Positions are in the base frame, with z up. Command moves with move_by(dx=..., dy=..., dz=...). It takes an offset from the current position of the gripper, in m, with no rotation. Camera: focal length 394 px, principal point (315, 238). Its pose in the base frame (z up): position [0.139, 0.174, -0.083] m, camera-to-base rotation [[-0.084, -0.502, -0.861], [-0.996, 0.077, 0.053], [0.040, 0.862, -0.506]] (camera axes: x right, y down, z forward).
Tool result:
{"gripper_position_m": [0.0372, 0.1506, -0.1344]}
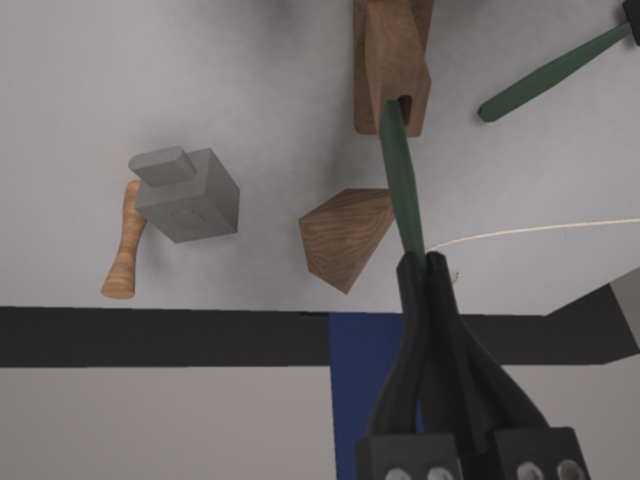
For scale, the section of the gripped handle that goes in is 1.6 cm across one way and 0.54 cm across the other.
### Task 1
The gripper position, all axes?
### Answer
[0.0372, 0.1506, -0.1344]
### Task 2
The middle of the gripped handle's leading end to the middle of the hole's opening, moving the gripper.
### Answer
move_by(dx=-0.0055, dy=-0.0070, dz=-0.0042)
